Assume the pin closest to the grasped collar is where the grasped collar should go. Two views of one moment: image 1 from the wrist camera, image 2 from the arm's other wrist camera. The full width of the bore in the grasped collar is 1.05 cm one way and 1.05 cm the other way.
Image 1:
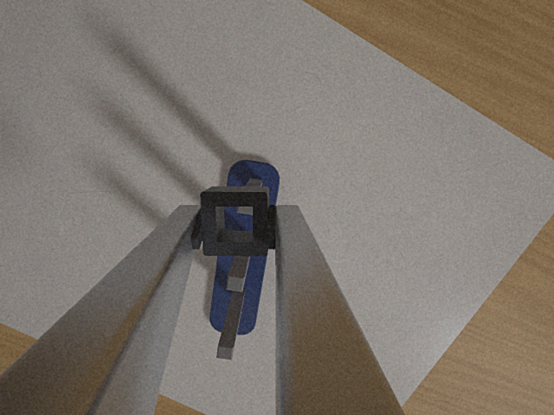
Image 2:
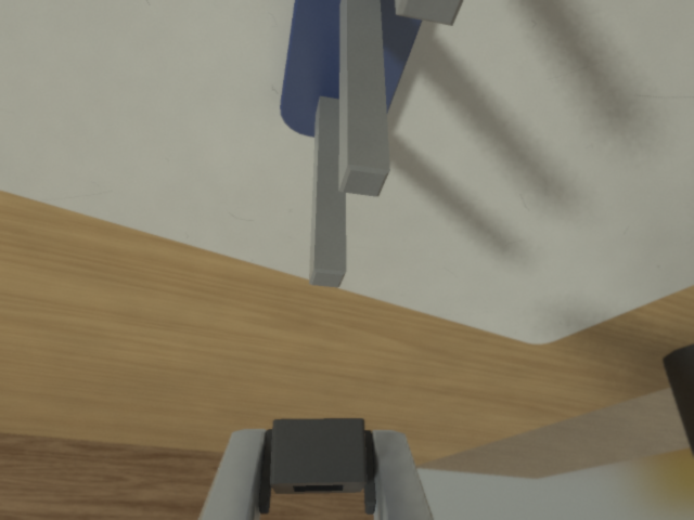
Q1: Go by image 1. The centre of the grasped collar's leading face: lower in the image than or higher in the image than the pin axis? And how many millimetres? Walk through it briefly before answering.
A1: Leading end at (240, 215), pin at (246, 205)
Gap along the axis ≈ 34.8 mm
Pushed straight on, it lands at (249, 195)
Its miss has a component of 10.0 px toward the top of the picture
Scale that way ≈ 2.23 px/mm
Offset = 10.0 / 2.23 = 4.5 mm
Answer: higher, 4.5 mm
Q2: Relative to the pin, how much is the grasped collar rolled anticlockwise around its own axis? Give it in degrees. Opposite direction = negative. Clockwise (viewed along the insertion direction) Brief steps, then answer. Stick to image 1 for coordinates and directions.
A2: Across its leading end, its midline runs from (211, 214) to (269, 215)
Matched to the pin, that would run from (211, 210) to (269, 219)
So it's rolled about 9° anticlockwise
Answer: 9
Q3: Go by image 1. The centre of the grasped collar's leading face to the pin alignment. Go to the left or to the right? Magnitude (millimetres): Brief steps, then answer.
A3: Leading end at (240, 215), pin at (246, 205)
Gap along the axis ≈ 34.8 mm
Pushed straight on, it lands at (249, 195)
Its miss has a component of 2.7 px to the right
Scale that way ≈ 2.27 px/mm
Offset = 2.7 / 2.27 = 1.2 mm
Answer: left, 1.2 mm
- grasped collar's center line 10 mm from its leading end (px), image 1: (235, 222)
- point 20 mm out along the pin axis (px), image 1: (241, 217)
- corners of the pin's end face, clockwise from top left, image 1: (240, 197), (255, 199), (252, 213), (238, 211)
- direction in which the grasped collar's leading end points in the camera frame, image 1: [0.02, -0.20, 0.98]
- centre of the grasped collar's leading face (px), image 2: (318, 428)
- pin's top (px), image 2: (327, 280)
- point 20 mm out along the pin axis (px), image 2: (325, 357)
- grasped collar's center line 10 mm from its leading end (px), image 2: (318, 476)
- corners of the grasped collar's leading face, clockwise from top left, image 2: (272, 418), (364, 417), (358, 436), (278, 437)
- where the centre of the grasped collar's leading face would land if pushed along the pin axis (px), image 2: (322, 288)
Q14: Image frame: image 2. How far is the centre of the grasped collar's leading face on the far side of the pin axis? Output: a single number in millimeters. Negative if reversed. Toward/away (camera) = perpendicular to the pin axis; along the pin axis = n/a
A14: 4.5
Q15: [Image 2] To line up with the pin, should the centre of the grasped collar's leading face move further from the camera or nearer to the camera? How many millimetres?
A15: nearer, 4.5 mm
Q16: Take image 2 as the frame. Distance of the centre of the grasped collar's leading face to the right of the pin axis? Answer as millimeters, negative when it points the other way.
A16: -1.2
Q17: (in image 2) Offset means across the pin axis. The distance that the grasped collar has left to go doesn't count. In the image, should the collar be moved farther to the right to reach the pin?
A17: Yes
